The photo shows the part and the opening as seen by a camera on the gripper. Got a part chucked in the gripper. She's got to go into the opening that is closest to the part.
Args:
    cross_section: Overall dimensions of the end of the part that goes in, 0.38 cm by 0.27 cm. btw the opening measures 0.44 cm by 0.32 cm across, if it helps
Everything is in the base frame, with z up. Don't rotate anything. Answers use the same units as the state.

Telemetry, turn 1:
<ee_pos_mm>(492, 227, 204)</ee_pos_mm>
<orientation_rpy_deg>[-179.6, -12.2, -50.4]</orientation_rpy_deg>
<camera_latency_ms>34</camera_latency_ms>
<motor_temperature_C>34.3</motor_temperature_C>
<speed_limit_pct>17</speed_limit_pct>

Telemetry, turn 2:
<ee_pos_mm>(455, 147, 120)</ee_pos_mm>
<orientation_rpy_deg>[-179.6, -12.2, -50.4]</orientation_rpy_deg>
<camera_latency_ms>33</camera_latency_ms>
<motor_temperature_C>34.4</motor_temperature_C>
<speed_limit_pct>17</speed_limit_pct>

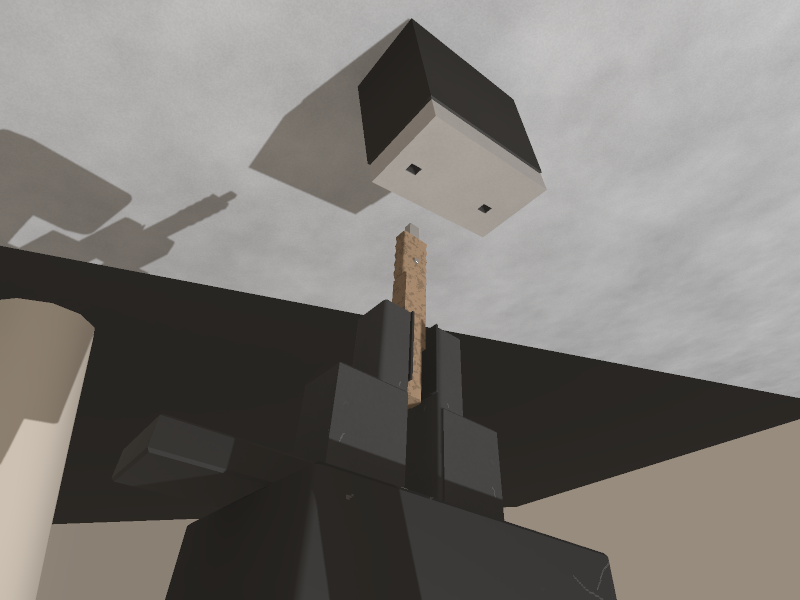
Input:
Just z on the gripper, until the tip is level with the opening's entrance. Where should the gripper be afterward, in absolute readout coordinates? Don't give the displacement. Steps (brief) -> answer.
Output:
Now at (455, 147, 120)
Move by (0, 0, -23)
x: 455 + 0 = 455
y: 147 + 0 = 147
z: 120 - 23 = 97
Final answer: (455, 147, 97)

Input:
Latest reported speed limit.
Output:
17%

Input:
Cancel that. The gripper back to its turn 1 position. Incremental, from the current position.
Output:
(37, 80, 84)
